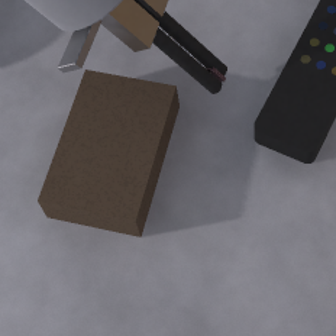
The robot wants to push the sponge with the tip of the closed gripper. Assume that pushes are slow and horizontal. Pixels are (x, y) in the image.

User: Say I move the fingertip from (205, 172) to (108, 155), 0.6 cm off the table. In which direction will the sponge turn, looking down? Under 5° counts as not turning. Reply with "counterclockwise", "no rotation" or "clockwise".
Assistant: no rotation
